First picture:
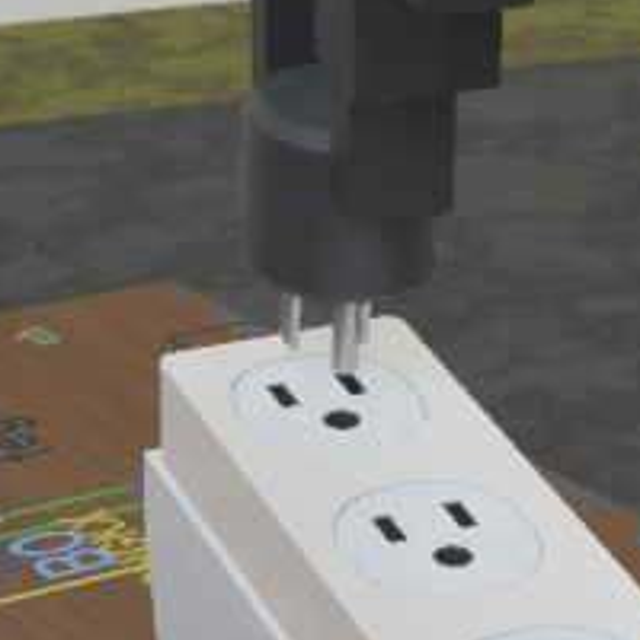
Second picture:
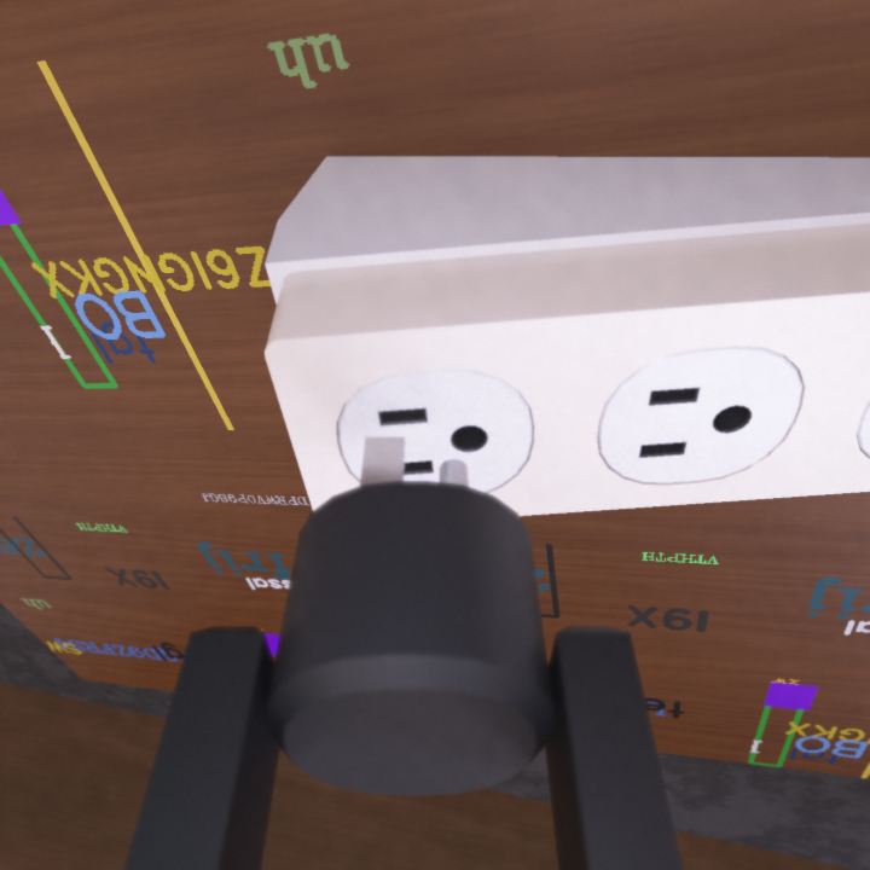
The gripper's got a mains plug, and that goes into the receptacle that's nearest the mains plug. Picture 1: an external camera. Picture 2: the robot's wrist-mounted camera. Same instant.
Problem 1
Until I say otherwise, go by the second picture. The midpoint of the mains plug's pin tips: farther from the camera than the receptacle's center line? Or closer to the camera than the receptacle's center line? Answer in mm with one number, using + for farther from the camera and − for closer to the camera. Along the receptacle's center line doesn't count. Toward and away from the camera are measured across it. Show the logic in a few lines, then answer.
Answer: The second picture: tip at [418, 467], receptacle at [436, 441]
The first picture: tip at [333, 353], receptacle at [328, 403]
Let g be the gap along the axis, d the offset away from the second picture's camera, and s the offset to the right in the second picture
s ≈ -3.2 mm
In the second picture it looks 4.2 mm out along the axis: 0.7 g + 0.72 d + 0.01 s = 4.2
In the first picture it looks 8.6 mm out along the axis: 0.86 g - 0.17 d - 0.48 s = 8.6
Solving: g = 7.9 mm, d = -1.8 mm
Answer: -1.8

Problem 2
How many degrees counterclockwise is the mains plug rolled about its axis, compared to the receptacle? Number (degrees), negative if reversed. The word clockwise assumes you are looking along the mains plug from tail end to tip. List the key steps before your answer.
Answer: Across its tip, its midline runs from [368, 467] to [467, 467]
Matched to the receptacle, that would run from [369, 469] to [467, 464]
So it's rolled about 5° clockwise
Answer: -5

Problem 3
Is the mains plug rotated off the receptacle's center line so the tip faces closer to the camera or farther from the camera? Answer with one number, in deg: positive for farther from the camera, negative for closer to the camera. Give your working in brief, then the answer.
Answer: Tip at [418, 467]
30 mm back along its center line: [413, 623]
If it were straight, that would be at [419, 628]
The difference has a component of 4.5 px closer to the camera
At about 3.97 px/mm, that's 4.5 / 3.97 = 1.1 mm
Its tail end leans asin(1.1 / 30) = 2° that way, so its tip points farther from the camera
Answer: 2

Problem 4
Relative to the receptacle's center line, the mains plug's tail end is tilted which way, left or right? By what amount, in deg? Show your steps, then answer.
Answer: Tip at [418, 467]
30 mm back along its center line: [413, 623]
If it were straight, that would be at [419, 628]
The difference has a component of 5.8 px left
At about 7.46 px/mm, that's 5.8 / 7.46 = 0.8 mm
Its tail end leans asin(0.8 / 30) = 2° that way, so its tip points right
Answer: 2° left
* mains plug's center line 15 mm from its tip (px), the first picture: [337, 274]
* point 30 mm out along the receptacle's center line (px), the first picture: [331, 247]
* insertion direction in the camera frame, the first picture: [-0.08, 0.79, 0.61]
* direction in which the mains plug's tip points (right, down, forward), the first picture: [-0.10, 0.81, 0.58]
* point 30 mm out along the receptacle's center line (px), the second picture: [441, 585]
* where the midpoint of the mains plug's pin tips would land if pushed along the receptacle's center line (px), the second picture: [417, 434]
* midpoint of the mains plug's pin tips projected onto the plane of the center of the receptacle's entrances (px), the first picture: [332, 392]

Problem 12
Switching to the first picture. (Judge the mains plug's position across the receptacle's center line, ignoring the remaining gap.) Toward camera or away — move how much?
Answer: 3.6 mm toward the camera.

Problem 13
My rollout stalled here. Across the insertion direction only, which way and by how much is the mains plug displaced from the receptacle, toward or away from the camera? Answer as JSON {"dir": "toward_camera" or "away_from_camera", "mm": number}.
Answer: {"dir": "away_from_camera", "mm": 3.6}
